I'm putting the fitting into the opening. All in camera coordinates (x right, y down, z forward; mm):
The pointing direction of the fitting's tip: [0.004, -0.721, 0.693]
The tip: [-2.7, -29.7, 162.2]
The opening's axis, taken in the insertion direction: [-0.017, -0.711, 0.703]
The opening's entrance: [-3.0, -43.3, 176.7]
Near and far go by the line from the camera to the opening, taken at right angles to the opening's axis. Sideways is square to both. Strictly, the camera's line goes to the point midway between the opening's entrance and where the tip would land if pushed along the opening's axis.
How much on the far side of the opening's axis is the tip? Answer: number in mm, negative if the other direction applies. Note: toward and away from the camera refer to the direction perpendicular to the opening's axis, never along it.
-1
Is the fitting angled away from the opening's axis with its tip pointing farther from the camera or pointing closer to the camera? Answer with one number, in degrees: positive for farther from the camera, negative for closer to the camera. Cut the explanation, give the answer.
-1
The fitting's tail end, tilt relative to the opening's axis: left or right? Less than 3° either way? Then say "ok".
ok
